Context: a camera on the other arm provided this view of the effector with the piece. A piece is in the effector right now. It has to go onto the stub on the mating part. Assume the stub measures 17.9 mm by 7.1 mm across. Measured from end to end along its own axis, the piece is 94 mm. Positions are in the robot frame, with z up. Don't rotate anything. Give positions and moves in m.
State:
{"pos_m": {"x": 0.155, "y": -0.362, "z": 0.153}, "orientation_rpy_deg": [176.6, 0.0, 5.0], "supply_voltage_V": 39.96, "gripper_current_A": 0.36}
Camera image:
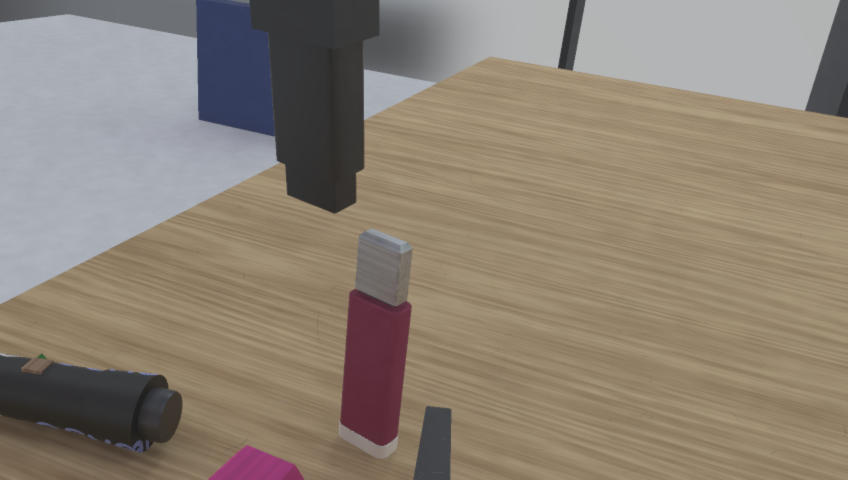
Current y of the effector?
-0.362

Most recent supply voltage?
39.96 V
